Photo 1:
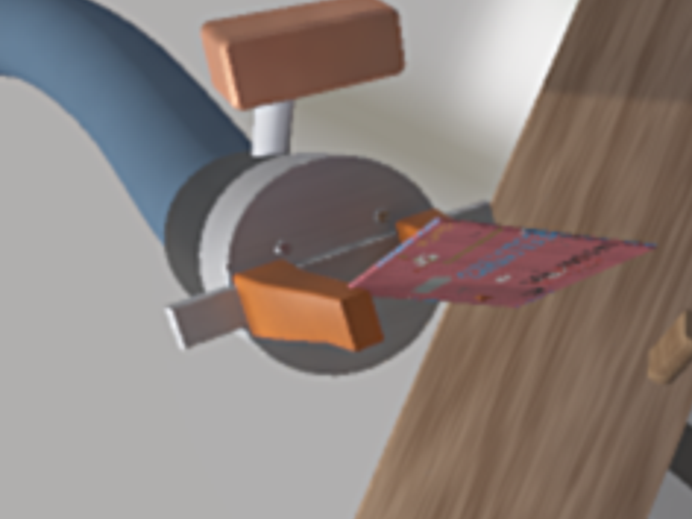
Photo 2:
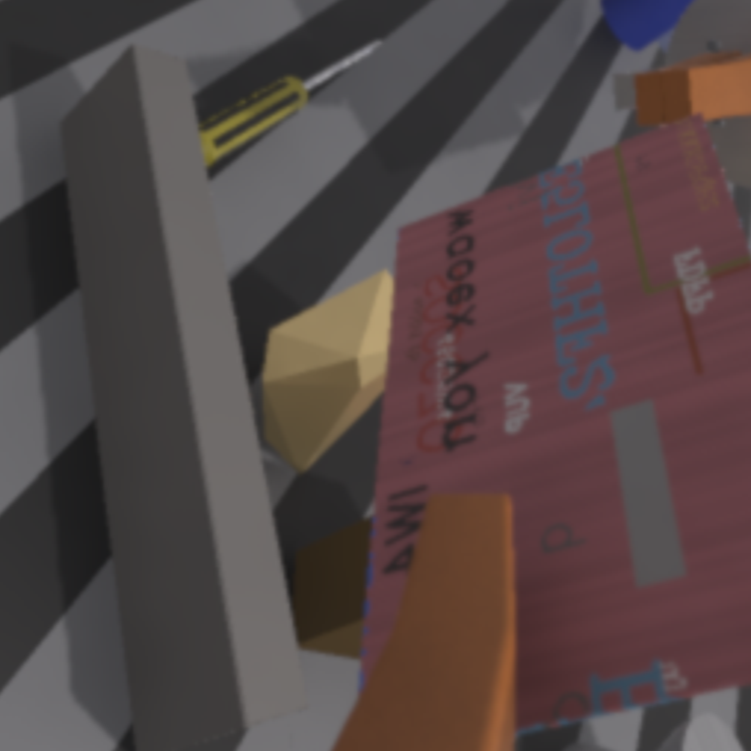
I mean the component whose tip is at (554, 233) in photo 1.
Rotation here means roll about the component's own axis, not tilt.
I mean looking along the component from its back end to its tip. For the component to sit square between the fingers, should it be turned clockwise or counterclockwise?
Clockwise

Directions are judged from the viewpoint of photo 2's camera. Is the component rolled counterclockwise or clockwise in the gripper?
Counterclockwise

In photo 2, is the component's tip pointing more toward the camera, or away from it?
Away

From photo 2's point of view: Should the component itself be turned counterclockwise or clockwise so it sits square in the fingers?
Clockwise
